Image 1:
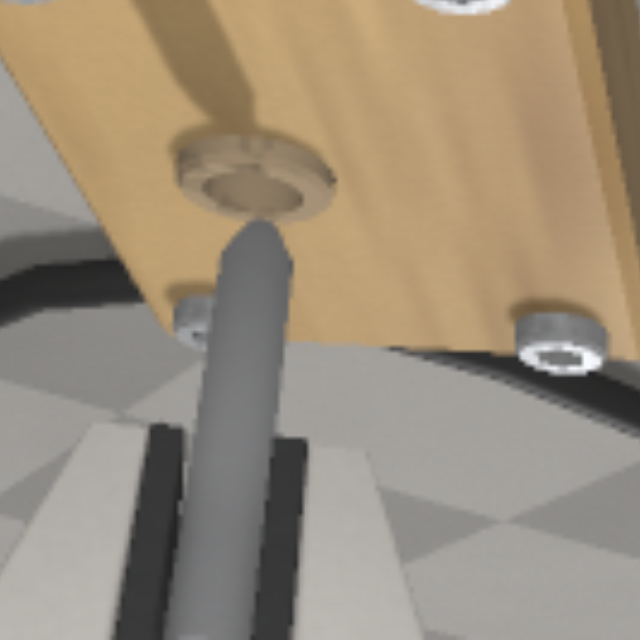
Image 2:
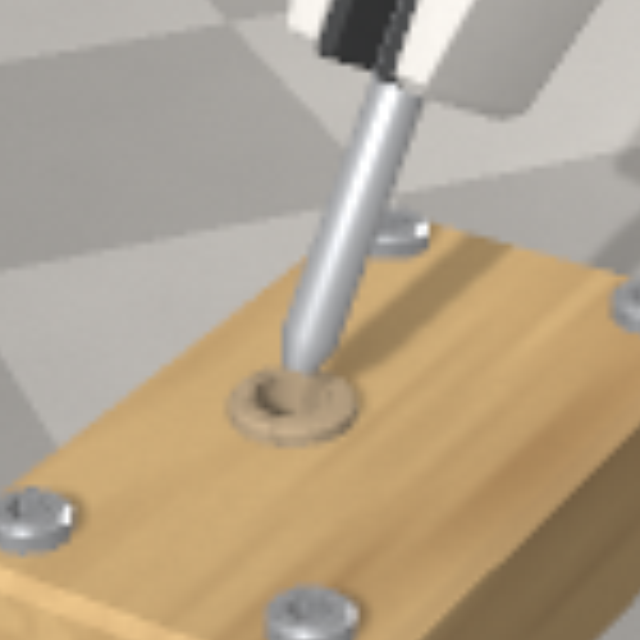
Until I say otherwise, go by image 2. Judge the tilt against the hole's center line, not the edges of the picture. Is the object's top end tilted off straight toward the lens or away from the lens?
Away from the lens, 21 degrees.
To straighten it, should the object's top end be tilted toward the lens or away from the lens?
Toward the lens, 21 degrees.
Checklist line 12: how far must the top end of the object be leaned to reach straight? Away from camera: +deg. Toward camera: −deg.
-21°
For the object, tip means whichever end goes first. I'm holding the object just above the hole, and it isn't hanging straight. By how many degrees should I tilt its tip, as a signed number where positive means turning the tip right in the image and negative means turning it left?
21°
